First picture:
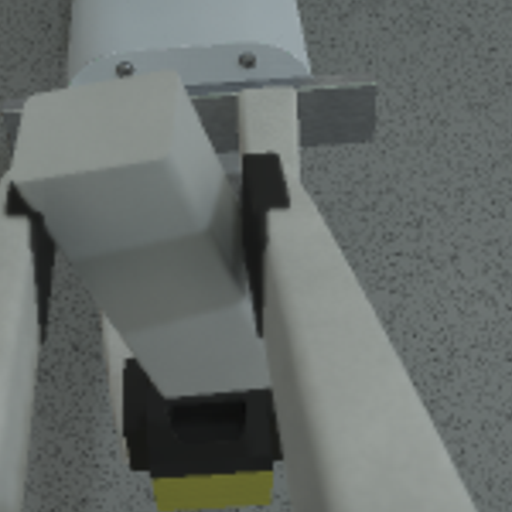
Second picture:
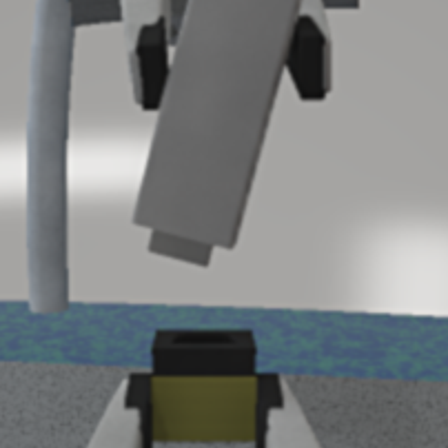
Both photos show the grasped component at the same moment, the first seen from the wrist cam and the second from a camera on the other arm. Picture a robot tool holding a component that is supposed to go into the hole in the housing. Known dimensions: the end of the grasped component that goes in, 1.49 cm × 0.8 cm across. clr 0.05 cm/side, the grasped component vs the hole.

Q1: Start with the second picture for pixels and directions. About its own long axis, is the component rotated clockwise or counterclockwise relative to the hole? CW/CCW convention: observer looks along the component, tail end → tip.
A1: Clockwise

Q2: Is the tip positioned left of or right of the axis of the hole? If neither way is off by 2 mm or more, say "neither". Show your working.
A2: Tip at (179, 257), hole at (204, 338)
Gap along the axis ≈ 19.9 mm
Pushed straight in, it lands at (179, 338)
Its miss has a component of 24.2 px left
Scale that way ≈ 4.09 px/mm
Offset = 24.2 / 4.09 = 5.9 mm
=> Left

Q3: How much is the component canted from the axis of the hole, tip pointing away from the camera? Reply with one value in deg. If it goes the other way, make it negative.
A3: 0

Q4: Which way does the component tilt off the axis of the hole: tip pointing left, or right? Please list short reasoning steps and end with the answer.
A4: Tip at (179, 257)
50 mm back along its center line: (232, 54)
If it were straight, that would be at (178, 47)
The difference has a component of 54.3 px right
At about 4.33 px/mm, that's 54.3 / 4.33 = 12.5 mm
Its tail end leans asin(12.5 / 50) = 14° that way, so its tip points left
=> Left
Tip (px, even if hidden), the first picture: (234, 367)
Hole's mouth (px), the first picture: (207, 421)
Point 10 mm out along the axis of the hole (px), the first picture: (205, 396)
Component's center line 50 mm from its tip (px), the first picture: (143, 212)
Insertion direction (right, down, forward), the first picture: [0.07, 0.67, 0.74]
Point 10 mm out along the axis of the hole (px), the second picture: (204, 298)
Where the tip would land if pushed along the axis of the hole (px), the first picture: (236, 418)
